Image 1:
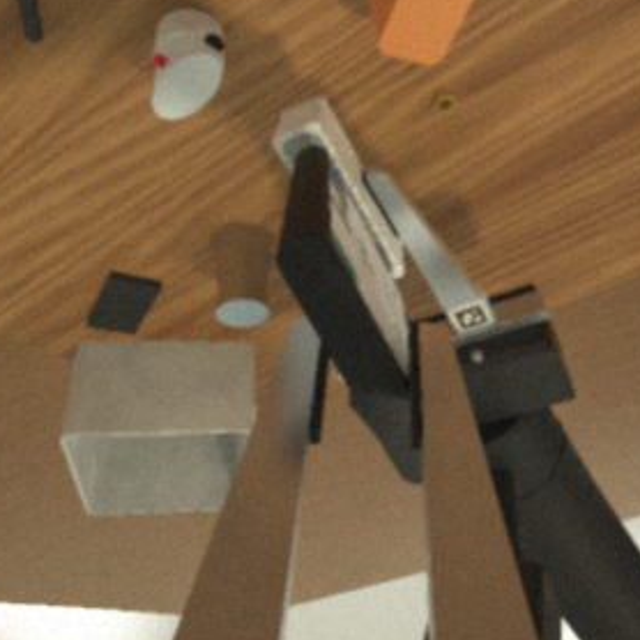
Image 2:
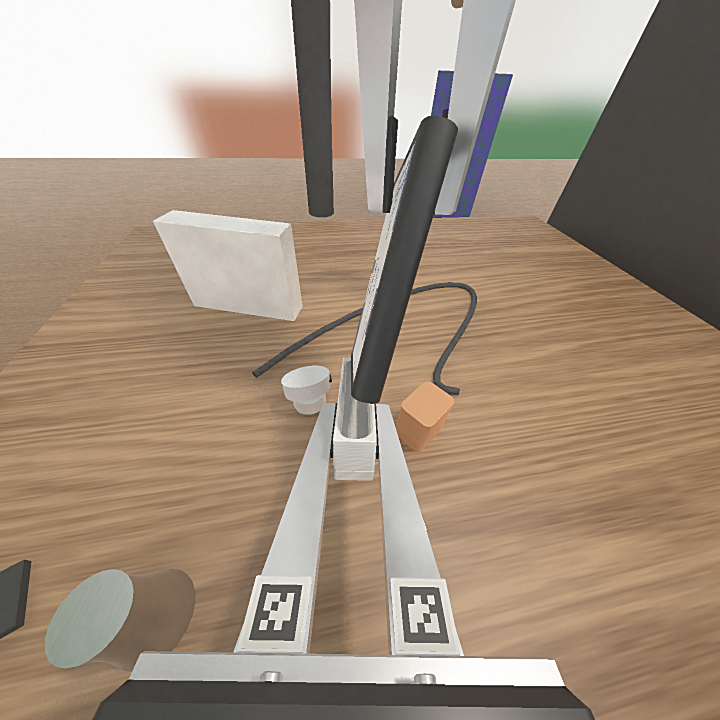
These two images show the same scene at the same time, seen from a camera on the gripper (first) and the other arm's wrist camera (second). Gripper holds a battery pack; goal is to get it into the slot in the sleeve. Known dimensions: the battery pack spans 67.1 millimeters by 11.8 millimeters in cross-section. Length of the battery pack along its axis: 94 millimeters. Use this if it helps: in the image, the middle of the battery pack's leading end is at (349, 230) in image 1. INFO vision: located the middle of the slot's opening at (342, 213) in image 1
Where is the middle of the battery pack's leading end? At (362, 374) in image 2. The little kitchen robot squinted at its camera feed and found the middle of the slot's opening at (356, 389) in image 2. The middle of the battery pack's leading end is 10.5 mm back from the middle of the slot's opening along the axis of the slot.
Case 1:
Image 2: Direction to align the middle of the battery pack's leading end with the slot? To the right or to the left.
left
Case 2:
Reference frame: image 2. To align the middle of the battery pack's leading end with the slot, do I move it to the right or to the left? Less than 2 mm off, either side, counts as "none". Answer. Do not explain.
left
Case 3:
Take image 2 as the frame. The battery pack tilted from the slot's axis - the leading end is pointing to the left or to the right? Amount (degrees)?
12 degrees left
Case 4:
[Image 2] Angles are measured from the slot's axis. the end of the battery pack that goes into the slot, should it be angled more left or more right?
right
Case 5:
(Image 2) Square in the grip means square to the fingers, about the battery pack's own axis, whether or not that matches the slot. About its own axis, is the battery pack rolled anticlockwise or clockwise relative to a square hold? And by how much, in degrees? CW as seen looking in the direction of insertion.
29 degrees anticlockwise
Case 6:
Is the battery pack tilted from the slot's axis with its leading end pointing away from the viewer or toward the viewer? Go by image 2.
toward
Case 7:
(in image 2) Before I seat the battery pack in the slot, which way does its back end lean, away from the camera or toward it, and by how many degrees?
Away from the camera, by 13 degrees.
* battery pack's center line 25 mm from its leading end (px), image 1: (352, 255)
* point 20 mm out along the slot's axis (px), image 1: (338, 245)
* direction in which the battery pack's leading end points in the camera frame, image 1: [-0.05, -0.30, 0.95]
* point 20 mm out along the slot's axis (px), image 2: (357, 355)
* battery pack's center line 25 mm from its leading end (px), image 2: (375, 326)
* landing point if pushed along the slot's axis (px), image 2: (361, 392)
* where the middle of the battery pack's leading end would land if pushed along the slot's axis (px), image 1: (351, 214)
